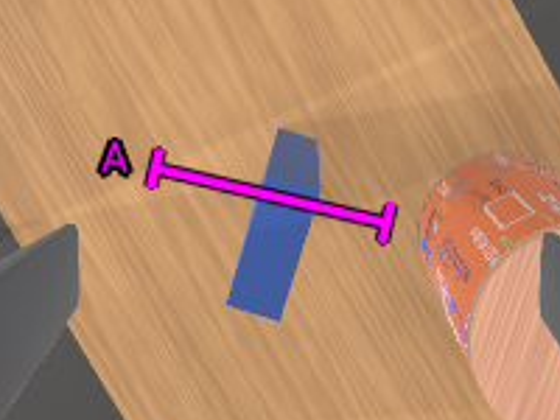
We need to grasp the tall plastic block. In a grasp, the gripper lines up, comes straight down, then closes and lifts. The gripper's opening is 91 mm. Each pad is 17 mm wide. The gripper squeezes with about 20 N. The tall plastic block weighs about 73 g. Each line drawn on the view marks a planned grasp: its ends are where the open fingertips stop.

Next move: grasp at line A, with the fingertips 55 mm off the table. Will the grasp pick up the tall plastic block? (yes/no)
yes
